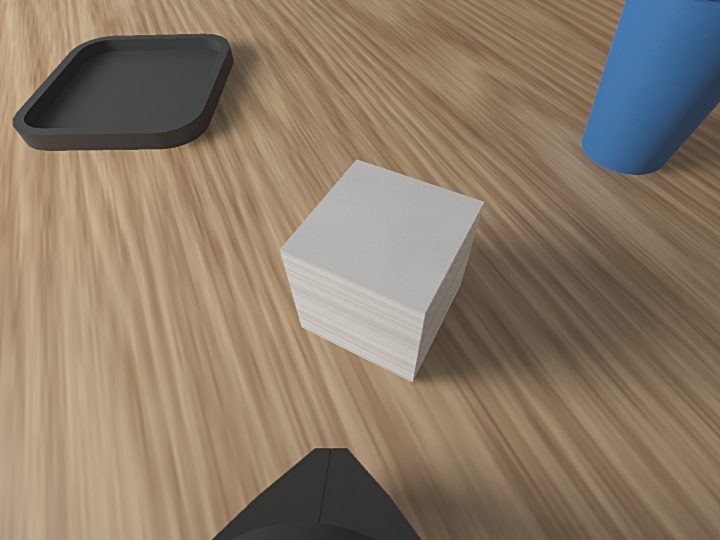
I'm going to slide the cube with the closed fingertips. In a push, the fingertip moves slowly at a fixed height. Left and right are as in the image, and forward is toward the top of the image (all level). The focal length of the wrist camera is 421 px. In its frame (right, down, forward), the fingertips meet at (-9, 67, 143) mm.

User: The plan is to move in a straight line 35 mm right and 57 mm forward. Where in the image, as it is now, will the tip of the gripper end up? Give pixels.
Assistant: (420, 320)

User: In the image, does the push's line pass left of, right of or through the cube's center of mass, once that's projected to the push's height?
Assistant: Right of it

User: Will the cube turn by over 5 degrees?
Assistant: Yes.

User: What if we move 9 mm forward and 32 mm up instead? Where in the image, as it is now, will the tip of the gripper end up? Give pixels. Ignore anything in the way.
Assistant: (324, 409)
